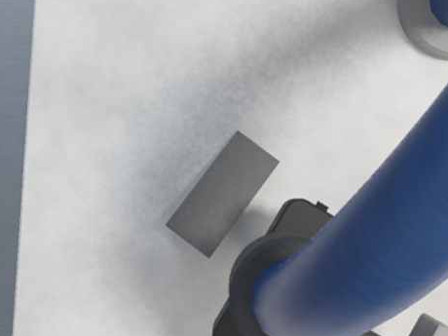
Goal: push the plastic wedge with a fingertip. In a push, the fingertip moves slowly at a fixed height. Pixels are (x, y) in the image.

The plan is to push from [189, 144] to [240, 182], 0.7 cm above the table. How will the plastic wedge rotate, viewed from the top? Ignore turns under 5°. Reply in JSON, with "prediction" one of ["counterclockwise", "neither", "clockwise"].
{"prediction": "clockwise"}
